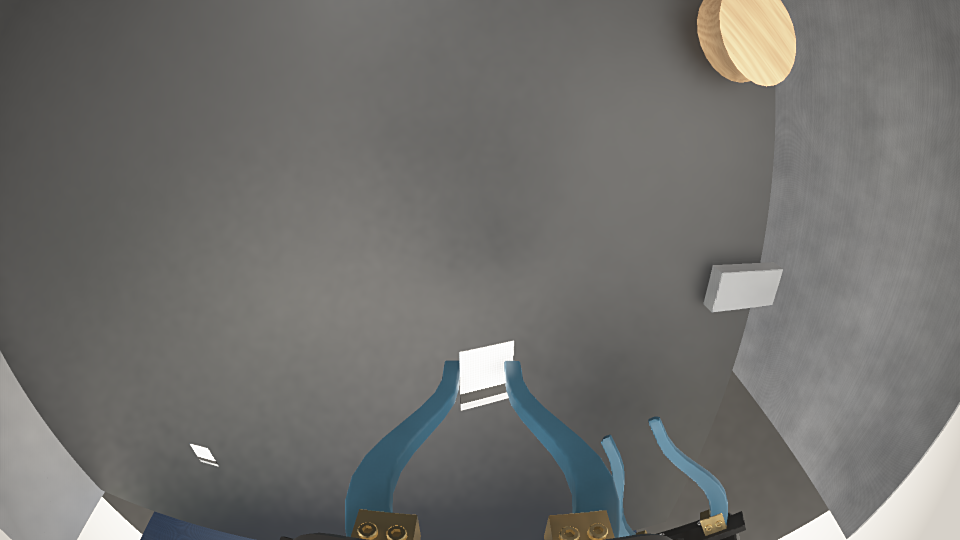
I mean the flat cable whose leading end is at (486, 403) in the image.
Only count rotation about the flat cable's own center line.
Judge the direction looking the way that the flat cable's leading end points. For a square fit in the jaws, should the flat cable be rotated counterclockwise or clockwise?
Clockwise
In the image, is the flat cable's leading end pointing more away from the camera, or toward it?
Away
